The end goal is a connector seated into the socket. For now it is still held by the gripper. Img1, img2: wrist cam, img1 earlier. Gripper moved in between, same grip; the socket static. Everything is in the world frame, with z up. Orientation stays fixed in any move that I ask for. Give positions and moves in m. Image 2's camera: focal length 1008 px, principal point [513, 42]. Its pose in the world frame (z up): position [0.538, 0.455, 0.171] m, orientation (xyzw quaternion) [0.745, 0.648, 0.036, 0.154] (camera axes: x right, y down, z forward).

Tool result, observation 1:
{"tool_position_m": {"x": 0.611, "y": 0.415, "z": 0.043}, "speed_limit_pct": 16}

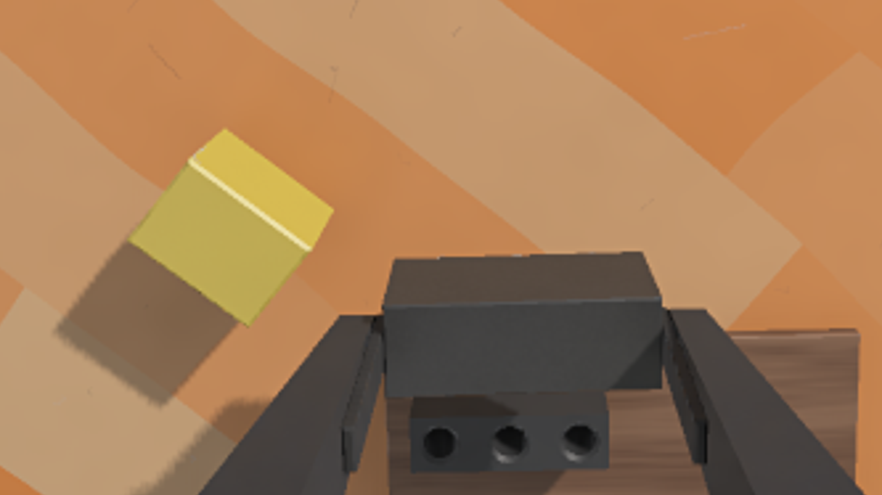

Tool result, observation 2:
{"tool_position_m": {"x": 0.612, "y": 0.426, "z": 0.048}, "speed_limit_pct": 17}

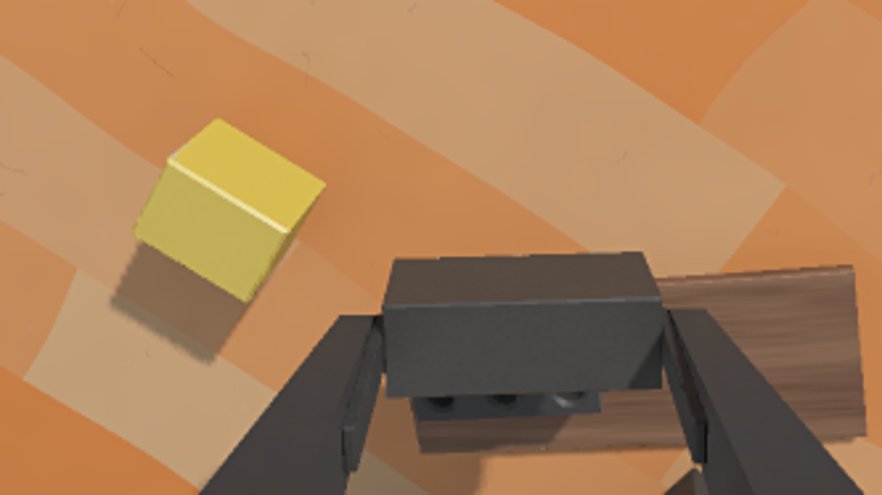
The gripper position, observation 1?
{"x": 0.611, "y": 0.415, "z": 0.043}

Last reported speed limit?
17%
